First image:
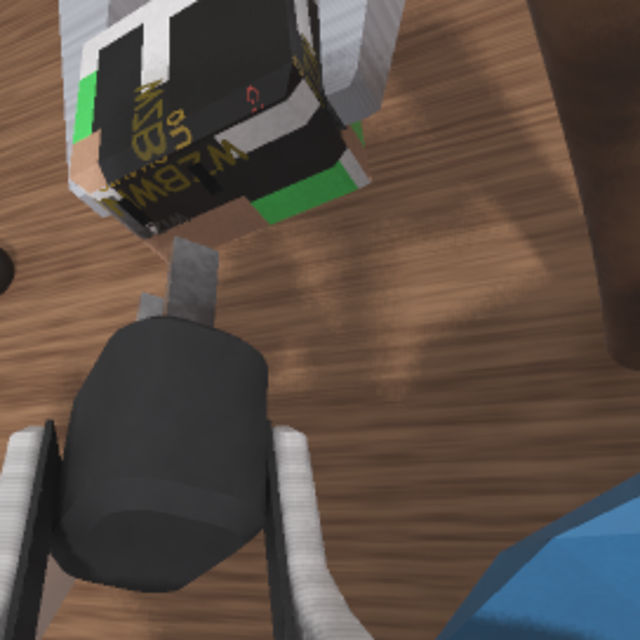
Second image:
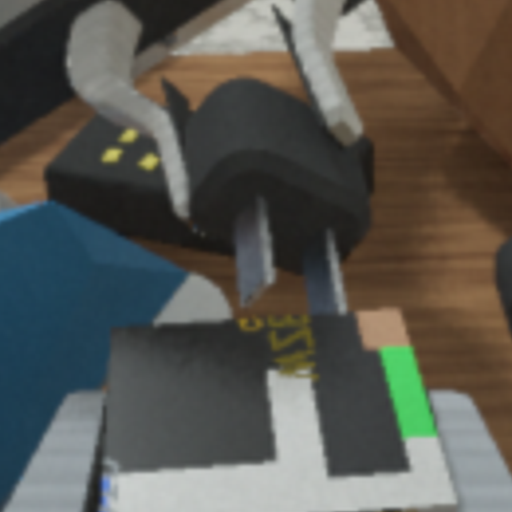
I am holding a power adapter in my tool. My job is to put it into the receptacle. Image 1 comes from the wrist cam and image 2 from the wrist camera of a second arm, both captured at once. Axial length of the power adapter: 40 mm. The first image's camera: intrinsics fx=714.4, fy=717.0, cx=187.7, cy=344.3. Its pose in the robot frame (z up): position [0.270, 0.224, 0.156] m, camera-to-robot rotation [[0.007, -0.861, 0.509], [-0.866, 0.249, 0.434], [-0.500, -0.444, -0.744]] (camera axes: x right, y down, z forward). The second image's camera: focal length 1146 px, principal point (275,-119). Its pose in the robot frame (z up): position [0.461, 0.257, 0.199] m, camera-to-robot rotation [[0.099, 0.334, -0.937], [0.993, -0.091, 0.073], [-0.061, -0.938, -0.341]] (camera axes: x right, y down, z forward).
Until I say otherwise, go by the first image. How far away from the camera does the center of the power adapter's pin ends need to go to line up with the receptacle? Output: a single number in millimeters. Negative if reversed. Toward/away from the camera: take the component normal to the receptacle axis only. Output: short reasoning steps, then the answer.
The first image: tip at (177,273), receptacle at (169,196)
The second image: tip at (294,310), receptacle at (305,360)
Let g be the gap along the axis, d the offset away from the first image's camera, and s the offset to the right in the first image
s ≈ 1.3 mm
In the first image it looks 10.5 mm out along the axis: 0.75 g + 0.66 d - 0.01 s = 10.5
In the second image it looks 6.6 mm out along the axis: 0.67 g - 0.66 d - 0.33 s = 6.6
Solving: g = 12.4 mm, d = 1.9 mm
So: -1.9

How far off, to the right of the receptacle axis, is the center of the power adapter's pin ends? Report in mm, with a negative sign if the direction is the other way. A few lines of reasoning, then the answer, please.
Tip at (177,273), receptacle at (169,196)
Gap along the axis ≈ 12.4 mm
Pushed straight in, it lands at (178,204)
Its miss has a component of 8.9 px to the right
Scale that way ≈ 6.8 px/mm
Offset = 8.9 / 6.8 = 1.3 mm
So: 1.3

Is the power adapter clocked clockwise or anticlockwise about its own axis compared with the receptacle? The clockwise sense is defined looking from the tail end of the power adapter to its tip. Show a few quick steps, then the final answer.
Across its tip, its midline runs from (156,266) to (198,280)
Matched to the receptacle, that would run from (164,260) to (190,286)
So it's rolled about 33° anticlockwise
So: Anticlockwise

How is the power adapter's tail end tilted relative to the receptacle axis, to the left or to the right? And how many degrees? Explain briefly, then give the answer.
Tip at (177,273)
30 mm back along its center line: (155,470)
If it were straight, that would be at (175,481)
The difference has a component of 20.2 px to the left
At about 8.56 px/mm, that's 20.2 / 8.56 = 2.4 mm
Its tail end leans asin(2.4 / 30) = 5° that way, so its tip points to the right
So: 5 degrees left

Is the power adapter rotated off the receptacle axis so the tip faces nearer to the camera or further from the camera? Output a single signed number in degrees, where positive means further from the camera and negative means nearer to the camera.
6

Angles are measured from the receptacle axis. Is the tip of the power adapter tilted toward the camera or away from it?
away

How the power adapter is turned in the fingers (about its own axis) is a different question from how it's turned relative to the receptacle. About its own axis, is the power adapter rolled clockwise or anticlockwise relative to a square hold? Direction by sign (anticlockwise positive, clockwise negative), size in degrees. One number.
-23

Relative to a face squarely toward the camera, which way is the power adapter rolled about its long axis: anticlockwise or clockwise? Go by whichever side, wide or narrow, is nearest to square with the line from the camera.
Clockwise
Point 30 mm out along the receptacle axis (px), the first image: (166,380)
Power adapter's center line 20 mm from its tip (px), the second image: (281,212)
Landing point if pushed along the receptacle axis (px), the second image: (305,374)
